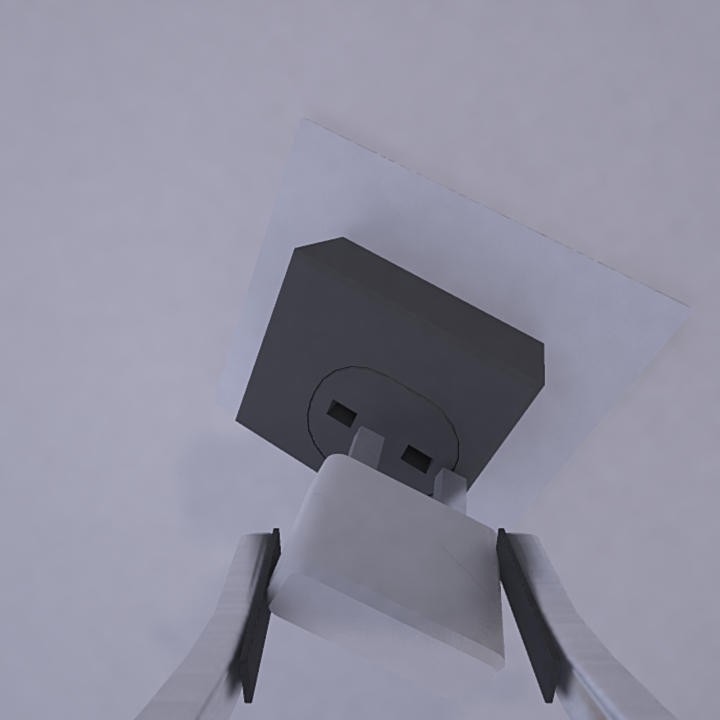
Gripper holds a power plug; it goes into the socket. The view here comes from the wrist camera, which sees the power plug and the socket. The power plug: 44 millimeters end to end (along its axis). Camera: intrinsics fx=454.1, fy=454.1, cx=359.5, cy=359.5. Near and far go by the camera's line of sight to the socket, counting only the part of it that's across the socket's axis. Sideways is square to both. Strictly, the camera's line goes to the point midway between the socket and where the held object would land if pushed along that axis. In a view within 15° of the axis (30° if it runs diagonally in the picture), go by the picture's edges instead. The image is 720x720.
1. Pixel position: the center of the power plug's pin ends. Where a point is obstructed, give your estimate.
(410, 456)
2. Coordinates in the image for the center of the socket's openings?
(378, 436)
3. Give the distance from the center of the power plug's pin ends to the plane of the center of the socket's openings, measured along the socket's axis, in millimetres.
3.0 mm
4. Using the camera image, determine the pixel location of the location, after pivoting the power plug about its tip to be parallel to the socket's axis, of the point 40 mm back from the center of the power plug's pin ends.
(348, 582)
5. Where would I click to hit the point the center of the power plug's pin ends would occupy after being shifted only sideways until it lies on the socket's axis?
(375, 441)
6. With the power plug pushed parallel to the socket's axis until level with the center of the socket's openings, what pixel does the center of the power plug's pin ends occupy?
(413, 450)
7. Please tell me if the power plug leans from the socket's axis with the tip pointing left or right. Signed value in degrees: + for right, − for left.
-11
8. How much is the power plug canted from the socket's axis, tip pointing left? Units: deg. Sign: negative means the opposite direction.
+11
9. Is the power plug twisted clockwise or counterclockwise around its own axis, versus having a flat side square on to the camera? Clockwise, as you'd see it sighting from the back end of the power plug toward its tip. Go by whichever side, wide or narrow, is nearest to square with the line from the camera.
clockwise
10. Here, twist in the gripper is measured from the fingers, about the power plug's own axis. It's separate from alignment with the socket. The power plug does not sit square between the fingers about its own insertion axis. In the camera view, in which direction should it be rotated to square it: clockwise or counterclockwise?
Counterclockwise
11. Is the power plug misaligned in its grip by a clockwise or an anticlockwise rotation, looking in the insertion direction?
Clockwise
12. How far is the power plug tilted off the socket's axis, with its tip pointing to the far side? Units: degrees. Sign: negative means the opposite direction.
-5
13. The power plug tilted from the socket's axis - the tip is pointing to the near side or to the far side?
near side
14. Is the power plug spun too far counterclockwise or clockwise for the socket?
Clockwise
